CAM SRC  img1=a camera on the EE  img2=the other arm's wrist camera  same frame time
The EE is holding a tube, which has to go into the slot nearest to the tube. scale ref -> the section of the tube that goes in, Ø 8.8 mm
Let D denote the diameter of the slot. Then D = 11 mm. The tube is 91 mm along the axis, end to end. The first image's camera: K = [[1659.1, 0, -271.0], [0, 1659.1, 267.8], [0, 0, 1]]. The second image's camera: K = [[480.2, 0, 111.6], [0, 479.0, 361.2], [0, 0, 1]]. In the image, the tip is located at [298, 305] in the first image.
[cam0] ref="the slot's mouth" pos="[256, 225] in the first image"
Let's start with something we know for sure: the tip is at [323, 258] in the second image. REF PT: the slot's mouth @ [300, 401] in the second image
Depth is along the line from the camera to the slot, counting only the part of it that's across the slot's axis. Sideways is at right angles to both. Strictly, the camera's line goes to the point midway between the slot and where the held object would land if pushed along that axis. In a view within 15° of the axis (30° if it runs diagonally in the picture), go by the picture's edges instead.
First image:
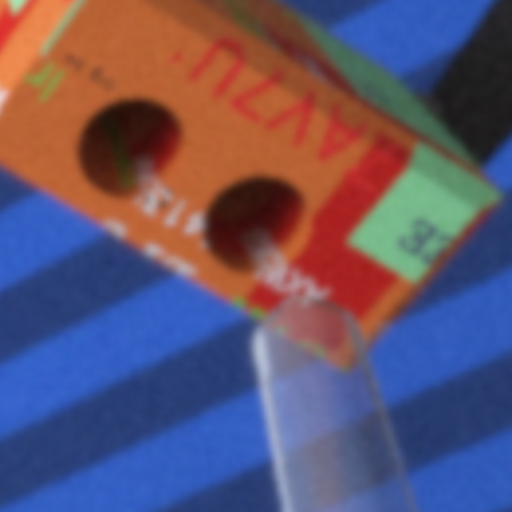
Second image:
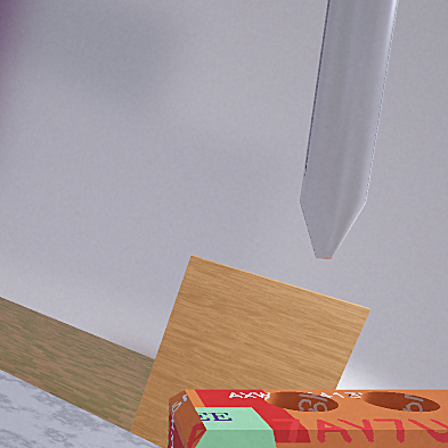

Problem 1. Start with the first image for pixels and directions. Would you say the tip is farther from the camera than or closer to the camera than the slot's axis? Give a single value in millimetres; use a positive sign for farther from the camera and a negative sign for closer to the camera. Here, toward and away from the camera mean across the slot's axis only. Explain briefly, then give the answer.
The first image: tip at [298, 305], slot at [256, 225]
The second image: tip at [323, 258], slot at [300, 401]
Let g be the gap along the axis, d the offset away from the first image's camera, and s the offset to the right in the first image
s ≈ 0.0 mm
In the first image it looks 8.1 mm out along the axis: 0.43 g + 0.9 d = 8.1
In the second image it looks 21.3 mm out along the axis: 0.96 g + 0.03 d - 0.27 s = 21.3
Solving: g = 22.2 mm, d = -1.6 mm
Answer: -1.6
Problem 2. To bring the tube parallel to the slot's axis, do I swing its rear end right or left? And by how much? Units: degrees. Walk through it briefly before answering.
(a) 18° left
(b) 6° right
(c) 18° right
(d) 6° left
Tip at [298, 305]
30 mm back along its center line: [341, 478]
If it were straight, that would be at [387, 478]
The difference has a component of 41.3 px left
At about 14.07 px/mm, that's 41.3 / 14.07 = 2.9 mm
Its rear end leans asin(2.9 / 30) = 6° that way, so its tip points right
Answer: b
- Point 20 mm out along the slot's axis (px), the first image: [299, 308]
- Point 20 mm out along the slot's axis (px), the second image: [311, 272]
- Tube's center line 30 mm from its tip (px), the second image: [356, 37]
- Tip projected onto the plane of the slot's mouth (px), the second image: [310, 402]
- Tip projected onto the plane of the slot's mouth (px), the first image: [250, 213]
